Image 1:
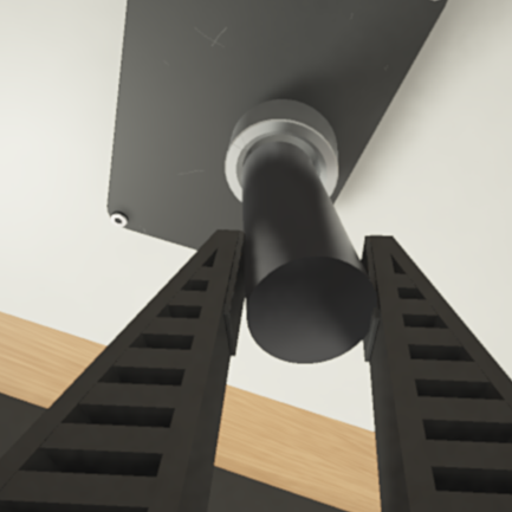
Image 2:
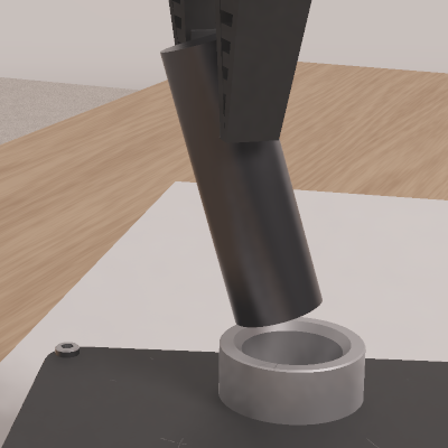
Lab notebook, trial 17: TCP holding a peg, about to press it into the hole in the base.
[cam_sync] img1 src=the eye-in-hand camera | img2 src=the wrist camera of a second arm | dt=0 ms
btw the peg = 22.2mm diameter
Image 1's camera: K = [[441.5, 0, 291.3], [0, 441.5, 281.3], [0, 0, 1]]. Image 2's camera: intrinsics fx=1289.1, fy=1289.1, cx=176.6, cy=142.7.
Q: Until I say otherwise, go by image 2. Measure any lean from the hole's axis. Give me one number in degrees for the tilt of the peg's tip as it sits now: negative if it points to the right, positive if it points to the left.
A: -16°
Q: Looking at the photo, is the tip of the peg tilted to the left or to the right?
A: To the right.
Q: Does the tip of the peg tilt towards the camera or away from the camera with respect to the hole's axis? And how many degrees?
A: Towards, 3°
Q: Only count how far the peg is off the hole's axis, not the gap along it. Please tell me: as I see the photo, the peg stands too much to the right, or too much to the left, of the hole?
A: Too much to the left
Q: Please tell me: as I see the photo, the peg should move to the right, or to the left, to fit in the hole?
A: To the right
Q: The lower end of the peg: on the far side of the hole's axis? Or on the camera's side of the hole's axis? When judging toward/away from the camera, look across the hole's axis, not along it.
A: Camera's side
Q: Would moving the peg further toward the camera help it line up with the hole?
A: No
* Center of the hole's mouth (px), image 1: (281, 174)
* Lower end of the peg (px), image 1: (278, 179)
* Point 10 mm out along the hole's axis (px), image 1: (279, 192)
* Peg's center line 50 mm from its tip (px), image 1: (298, 260)
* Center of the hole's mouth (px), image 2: (292, 341)
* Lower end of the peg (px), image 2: (278, 309)
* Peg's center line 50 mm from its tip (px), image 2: (225, 115)
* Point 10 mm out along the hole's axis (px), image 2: (293, 303)
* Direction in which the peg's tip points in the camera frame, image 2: [0.27, 0.95, 0.14]
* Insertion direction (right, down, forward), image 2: [-0.01, 0.97, 0.23]
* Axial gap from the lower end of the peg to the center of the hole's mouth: 8.9 mm
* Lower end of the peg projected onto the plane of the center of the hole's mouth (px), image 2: (277, 343)
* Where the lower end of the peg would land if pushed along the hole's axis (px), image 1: (280, 163)
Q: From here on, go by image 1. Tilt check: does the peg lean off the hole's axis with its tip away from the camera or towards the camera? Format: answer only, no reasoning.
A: Away
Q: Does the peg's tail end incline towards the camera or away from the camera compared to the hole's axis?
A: Towards
